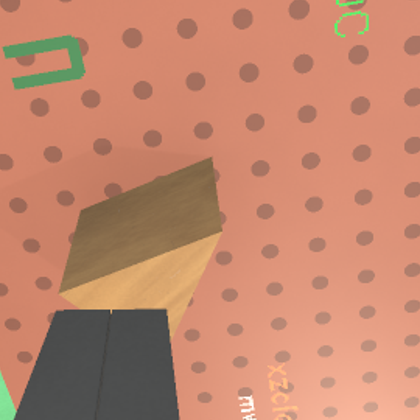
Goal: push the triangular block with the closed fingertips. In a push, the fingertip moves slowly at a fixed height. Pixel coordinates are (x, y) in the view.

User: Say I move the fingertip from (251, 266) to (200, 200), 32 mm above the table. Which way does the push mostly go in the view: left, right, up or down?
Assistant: up

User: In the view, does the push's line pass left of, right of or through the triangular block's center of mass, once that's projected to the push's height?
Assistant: Right of it

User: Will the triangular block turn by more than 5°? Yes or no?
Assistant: Yes
